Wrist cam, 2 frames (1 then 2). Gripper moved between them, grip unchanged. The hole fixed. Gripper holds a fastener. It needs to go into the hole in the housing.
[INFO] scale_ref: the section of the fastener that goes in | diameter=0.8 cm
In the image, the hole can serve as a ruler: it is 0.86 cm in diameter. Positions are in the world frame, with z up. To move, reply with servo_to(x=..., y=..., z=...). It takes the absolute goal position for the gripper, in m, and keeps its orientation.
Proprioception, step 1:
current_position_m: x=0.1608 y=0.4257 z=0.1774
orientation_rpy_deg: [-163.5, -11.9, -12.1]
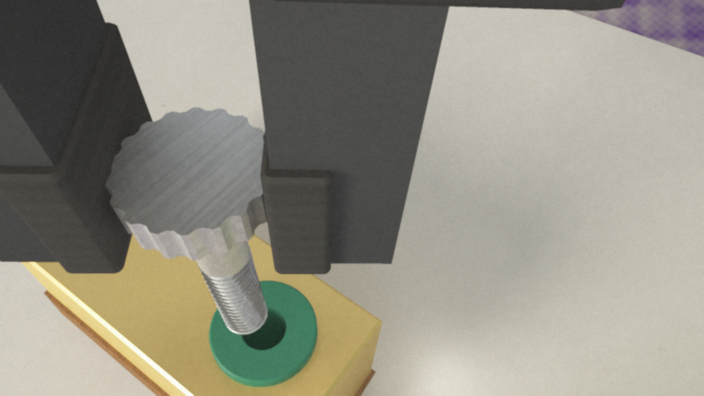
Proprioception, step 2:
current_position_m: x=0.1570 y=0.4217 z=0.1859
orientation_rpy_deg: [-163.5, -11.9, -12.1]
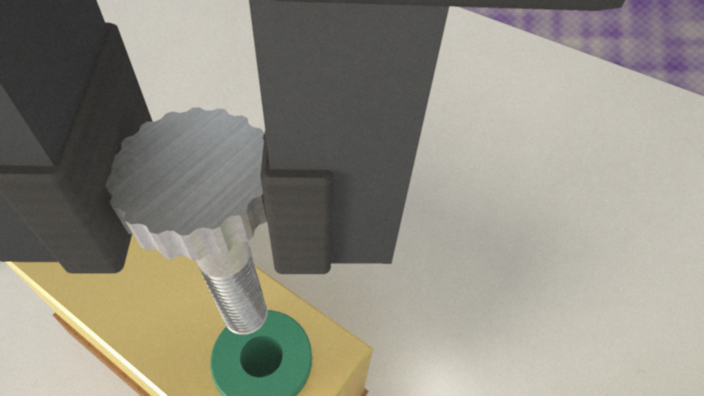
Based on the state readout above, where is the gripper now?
x=0.1570 y=0.4217 z=0.1859

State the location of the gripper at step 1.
x=0.1608 y=0.4257 z=0.1774
